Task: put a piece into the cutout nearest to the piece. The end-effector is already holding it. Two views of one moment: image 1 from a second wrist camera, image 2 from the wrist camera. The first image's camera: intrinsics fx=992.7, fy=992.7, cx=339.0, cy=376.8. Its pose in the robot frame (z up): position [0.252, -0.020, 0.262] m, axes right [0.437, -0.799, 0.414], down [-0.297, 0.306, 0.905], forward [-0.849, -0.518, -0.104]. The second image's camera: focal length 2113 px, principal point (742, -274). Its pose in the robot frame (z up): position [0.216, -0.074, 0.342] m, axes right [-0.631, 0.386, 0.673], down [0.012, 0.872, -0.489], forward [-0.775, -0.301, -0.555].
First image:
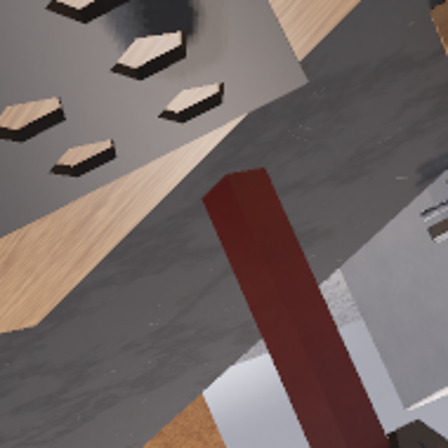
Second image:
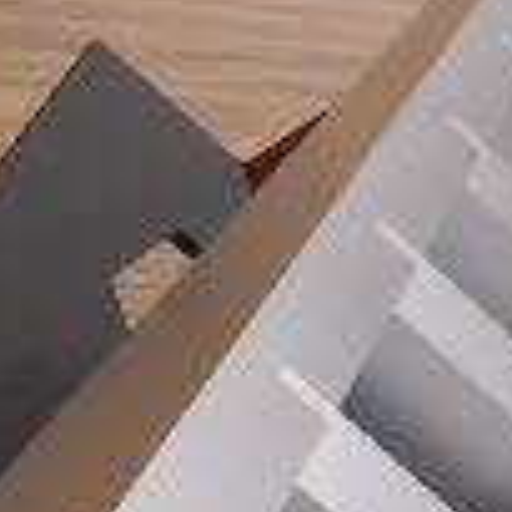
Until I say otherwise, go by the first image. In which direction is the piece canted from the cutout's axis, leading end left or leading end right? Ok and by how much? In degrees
0 deg
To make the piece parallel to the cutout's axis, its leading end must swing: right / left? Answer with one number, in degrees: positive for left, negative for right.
0
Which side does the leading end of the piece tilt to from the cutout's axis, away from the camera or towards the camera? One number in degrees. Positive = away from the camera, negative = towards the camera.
+5
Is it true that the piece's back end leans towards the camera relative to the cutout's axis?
yes
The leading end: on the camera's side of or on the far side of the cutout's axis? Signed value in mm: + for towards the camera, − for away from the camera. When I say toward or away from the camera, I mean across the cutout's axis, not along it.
-5.0
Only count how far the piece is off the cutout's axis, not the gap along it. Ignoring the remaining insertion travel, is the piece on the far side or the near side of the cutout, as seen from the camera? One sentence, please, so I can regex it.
It is on the far side.
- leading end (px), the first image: (236, 186)
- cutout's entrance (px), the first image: (194, 103)
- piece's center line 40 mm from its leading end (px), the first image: (328, 393)
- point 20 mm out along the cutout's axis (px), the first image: (241, 208)
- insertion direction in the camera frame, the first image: [-0.41, -0.90, 0.10]
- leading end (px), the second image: (310, 197)
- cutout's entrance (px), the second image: (185, 308)
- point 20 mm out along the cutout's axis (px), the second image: (322, 219)
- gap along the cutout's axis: 14.6 mm
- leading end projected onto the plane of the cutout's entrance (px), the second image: (213, 261)
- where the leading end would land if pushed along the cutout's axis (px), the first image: (202, 113)
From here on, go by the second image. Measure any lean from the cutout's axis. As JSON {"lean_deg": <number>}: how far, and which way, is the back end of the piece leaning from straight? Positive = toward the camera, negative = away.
{"lean_deg": 5}
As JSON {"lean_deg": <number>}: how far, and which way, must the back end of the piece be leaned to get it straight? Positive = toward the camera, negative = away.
{"lean_deg": -5}
